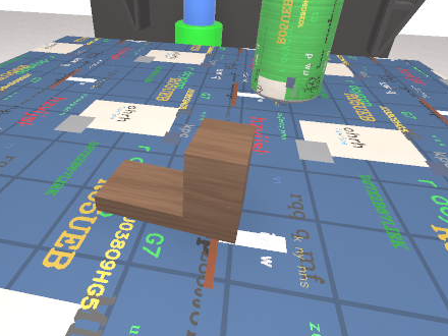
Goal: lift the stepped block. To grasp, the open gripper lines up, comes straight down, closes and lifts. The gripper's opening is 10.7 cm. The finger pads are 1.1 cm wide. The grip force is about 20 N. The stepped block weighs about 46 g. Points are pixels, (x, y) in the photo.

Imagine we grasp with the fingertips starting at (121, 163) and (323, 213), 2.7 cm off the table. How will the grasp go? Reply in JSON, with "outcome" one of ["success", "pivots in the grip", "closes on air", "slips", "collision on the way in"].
{"outcome": "success"}
